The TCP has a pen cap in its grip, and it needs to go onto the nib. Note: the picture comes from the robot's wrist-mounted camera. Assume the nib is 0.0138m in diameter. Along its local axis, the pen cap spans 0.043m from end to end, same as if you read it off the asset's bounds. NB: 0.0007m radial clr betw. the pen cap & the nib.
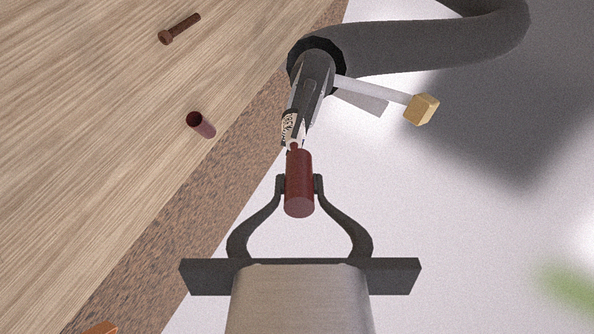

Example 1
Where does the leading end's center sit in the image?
[299, 158]
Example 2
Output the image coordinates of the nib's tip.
[294, 151]
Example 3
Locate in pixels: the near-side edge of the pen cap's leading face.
[298, 147]
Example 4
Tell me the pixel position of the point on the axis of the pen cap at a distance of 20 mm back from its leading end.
[299, 178]
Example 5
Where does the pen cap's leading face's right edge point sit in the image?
[312, 158]
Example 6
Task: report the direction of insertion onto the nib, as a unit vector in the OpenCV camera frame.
[-0.03, -0.66, 0.75]
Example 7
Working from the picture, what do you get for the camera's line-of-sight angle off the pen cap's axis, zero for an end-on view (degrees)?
38
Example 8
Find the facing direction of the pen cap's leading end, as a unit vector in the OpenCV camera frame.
[0.00, -0.64, 0.77]
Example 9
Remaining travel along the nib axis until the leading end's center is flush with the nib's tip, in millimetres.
24.7 mm
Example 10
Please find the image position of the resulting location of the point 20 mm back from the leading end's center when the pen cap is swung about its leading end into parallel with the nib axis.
[300, 179]
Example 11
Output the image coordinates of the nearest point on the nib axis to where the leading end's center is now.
[294, 174]
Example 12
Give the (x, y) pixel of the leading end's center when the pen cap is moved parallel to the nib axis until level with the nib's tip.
[297, 136]
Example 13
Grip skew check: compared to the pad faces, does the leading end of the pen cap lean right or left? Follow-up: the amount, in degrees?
0°
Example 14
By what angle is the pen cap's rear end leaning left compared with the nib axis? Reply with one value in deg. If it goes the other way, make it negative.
+2
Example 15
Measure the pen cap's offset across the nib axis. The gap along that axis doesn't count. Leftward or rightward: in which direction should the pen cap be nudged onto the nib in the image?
Leftward
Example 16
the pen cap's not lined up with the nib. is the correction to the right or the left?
to the left
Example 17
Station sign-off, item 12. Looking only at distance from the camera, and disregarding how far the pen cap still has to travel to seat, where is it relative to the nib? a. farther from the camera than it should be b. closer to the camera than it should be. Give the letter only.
b
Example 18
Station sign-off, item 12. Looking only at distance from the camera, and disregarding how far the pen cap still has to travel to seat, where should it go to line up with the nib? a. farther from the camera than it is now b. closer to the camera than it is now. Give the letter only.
a
